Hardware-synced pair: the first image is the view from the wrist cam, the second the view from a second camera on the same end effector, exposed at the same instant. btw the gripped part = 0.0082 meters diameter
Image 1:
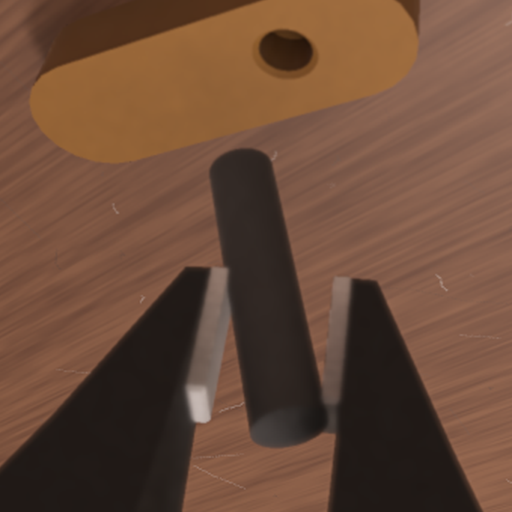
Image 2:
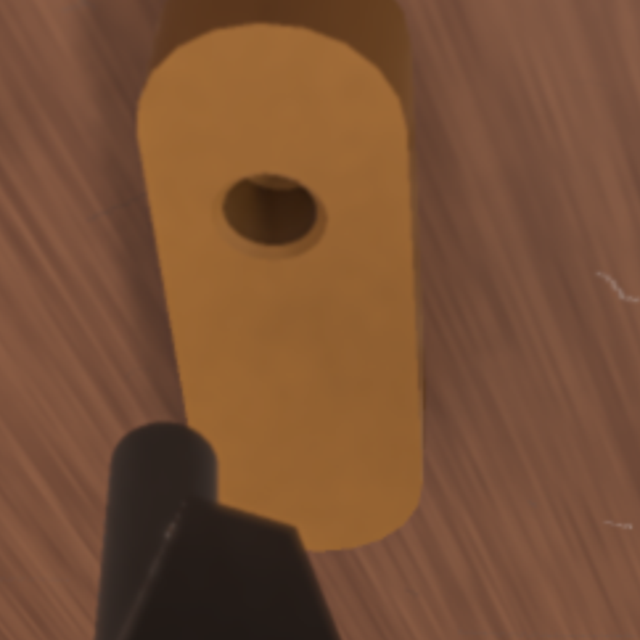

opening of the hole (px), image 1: [285, 54]
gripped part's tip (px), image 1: [240, 170]
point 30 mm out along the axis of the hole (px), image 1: [257, 203]
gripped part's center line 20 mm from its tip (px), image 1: [265, 300]
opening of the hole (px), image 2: [269, 217]
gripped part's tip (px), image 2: [164, 467]
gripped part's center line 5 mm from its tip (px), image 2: [162, 506]
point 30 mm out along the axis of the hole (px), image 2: [233, 482]
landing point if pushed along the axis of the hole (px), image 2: [208, 215]
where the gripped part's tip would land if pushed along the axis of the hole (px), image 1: [270, 28]
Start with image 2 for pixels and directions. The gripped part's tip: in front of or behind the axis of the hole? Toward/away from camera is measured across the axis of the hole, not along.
behind
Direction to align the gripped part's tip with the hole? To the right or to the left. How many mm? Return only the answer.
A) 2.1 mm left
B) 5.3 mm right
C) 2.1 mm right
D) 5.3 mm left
B
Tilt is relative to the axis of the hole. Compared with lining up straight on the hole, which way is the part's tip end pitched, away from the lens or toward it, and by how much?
Away from the lens, 16°
